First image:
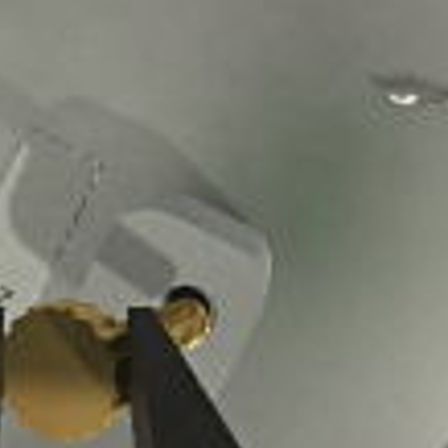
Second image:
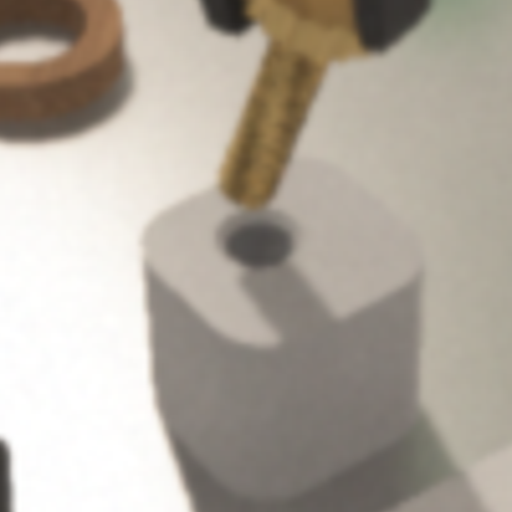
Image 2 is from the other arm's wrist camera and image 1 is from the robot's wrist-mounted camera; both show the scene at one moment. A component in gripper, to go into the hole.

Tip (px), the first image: (188, 321)
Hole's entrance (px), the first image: (184, 311)
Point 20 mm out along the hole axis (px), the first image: (168, 339)
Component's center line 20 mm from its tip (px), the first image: (131, 344)
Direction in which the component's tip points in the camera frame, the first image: [0.53, -0.09, 0.84]
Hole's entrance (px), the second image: (259, 237)
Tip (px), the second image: (246, 186)
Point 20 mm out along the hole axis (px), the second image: (256, 118)
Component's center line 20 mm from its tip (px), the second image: (285, 87)
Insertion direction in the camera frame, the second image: [-0.08, 0.74, 0.67]
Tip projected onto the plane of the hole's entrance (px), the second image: (247, 233)
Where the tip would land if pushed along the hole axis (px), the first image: (194, 311)

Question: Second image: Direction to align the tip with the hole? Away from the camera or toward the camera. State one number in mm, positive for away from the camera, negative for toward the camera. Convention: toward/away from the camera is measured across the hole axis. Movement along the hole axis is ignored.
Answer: -0.8

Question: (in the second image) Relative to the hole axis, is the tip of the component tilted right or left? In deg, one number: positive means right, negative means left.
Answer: -15

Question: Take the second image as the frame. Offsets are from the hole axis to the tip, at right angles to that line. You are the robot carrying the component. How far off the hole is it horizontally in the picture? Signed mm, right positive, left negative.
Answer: -1.5 mm

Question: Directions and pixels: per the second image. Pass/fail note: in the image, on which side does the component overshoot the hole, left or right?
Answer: Left

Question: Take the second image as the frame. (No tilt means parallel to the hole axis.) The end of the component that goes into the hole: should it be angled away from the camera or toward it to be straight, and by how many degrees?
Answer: Toward the camera, 11°

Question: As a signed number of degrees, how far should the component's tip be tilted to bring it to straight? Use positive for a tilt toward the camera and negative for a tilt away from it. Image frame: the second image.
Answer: +11°

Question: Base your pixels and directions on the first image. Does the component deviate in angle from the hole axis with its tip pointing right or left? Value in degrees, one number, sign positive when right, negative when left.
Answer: 18

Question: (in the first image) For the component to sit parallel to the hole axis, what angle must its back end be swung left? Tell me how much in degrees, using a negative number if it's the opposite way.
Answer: -18

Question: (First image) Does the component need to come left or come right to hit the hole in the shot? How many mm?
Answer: Left, 1.7 mm
